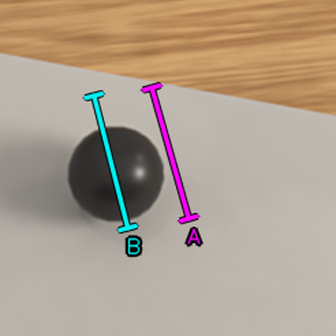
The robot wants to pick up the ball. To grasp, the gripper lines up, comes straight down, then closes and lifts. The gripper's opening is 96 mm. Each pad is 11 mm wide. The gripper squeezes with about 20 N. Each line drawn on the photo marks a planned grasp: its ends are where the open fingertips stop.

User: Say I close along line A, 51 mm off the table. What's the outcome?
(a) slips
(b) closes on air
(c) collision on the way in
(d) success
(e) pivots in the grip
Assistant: b
